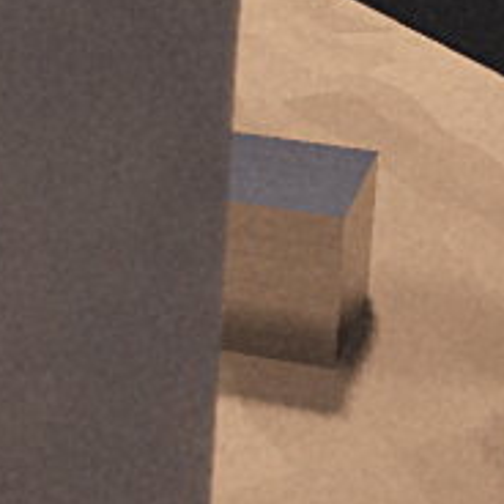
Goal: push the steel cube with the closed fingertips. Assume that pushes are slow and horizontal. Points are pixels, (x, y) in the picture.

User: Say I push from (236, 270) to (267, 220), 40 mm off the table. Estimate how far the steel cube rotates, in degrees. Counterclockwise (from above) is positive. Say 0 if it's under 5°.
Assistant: 0
